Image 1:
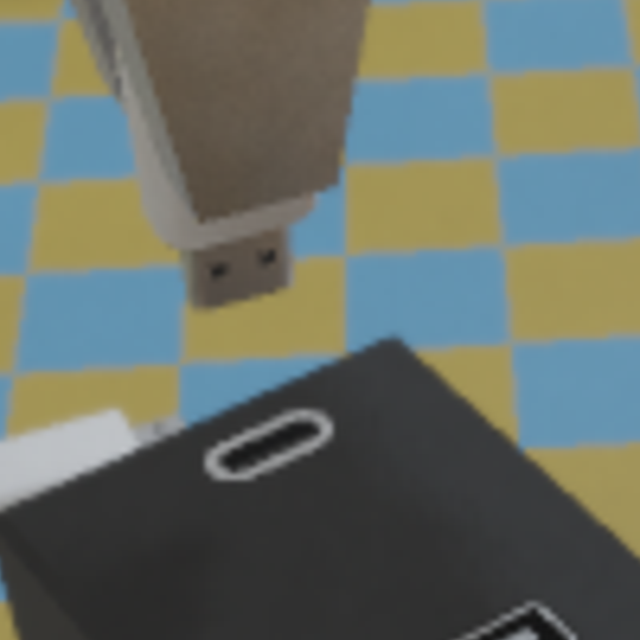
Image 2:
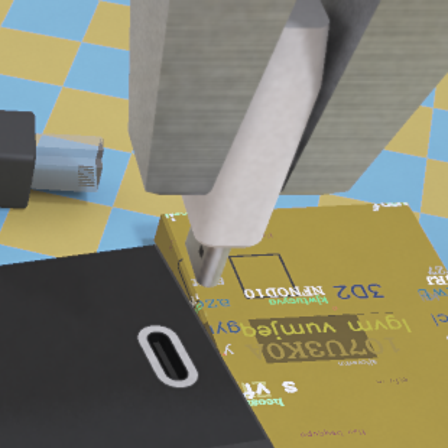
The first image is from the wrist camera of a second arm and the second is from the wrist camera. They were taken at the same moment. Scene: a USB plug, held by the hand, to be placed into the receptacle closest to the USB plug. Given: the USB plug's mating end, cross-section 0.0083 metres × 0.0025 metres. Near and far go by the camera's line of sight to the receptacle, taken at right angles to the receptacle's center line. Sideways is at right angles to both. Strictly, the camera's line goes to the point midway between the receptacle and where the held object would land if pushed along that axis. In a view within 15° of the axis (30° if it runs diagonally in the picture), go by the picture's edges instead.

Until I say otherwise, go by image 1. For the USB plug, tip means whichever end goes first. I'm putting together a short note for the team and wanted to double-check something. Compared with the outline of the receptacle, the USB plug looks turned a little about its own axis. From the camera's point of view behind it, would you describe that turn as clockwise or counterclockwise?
Clockwise
